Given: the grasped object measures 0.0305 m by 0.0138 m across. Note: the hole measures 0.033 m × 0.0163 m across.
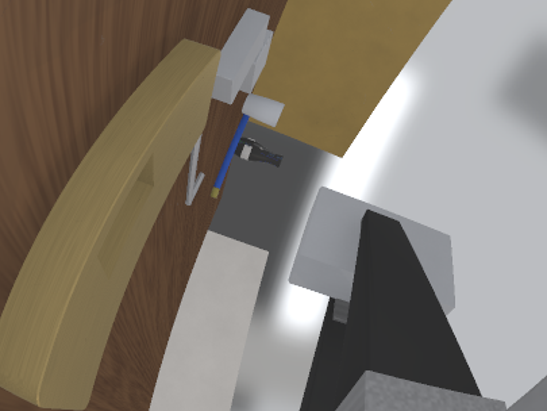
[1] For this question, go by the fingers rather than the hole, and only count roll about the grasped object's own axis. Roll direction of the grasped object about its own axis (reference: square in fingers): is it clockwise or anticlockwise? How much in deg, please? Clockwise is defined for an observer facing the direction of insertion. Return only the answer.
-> 13.2° anticlockwise
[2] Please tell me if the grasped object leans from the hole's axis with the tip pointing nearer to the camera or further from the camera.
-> Further
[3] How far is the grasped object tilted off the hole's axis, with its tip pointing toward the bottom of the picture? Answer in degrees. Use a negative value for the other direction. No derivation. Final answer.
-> 0.2
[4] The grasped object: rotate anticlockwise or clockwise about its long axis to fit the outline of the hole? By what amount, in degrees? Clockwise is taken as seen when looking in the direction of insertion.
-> 11.3° anticlockwise
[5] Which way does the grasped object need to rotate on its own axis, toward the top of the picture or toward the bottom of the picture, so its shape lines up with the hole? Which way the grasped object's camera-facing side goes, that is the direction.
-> Down
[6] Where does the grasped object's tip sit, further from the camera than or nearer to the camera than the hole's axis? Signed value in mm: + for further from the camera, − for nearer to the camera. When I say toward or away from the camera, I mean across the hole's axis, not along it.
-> 11
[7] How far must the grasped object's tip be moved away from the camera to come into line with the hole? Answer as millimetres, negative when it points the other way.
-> -11
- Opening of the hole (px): [128, 215]
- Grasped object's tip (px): [304, 231]
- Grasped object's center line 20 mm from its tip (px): [364, 252]
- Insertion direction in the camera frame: [-0.90, -0.32, -0.30]
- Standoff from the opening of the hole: 50 mm
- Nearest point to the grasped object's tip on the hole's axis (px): [296, 275]
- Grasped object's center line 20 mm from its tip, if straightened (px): [362, 252]
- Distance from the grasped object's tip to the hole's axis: 17 mm
